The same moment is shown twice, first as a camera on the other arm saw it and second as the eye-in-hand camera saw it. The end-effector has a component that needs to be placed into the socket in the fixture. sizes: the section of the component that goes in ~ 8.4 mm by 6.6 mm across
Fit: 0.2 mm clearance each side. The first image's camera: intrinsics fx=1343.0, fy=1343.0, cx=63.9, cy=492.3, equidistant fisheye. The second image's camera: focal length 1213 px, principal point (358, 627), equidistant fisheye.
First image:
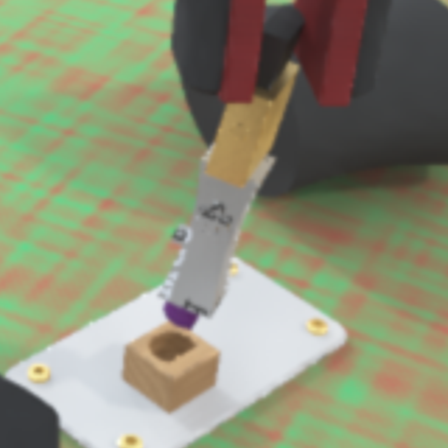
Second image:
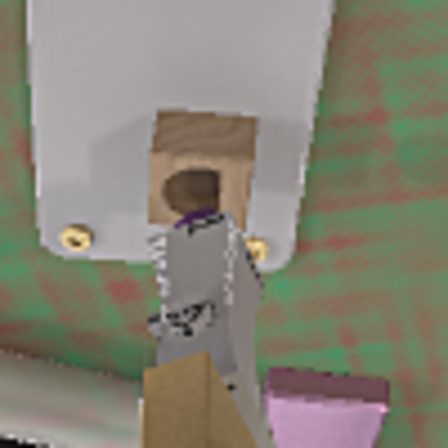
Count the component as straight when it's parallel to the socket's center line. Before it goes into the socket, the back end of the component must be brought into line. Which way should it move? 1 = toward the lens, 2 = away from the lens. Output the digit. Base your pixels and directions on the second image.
2
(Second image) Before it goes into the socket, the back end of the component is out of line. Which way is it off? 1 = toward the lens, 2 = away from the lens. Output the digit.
1
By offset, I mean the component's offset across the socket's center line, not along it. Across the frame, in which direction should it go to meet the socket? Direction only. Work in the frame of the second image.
left
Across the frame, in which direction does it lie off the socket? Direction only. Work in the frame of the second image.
right
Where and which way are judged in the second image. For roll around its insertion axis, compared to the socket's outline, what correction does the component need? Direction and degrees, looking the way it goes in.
Clockwise 25°
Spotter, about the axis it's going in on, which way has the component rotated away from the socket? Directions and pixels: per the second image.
Counterclockwise
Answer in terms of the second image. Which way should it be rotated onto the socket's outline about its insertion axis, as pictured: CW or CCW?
CW
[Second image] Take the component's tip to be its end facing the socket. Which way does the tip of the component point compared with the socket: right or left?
Left
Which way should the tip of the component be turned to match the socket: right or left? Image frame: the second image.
Right
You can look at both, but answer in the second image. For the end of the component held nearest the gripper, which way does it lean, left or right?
right
